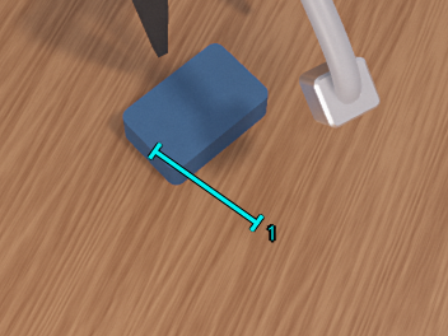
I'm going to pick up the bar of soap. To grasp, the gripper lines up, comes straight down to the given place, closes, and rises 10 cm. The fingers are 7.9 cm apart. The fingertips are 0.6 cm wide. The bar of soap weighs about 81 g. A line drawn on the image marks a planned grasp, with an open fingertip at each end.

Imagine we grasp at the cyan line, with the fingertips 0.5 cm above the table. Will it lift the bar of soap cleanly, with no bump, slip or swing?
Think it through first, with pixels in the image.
Open fingertips: (155, 151) and (256, 223)
Way in: a finger hits the bar of soap at (144, 136).
Answer: No.
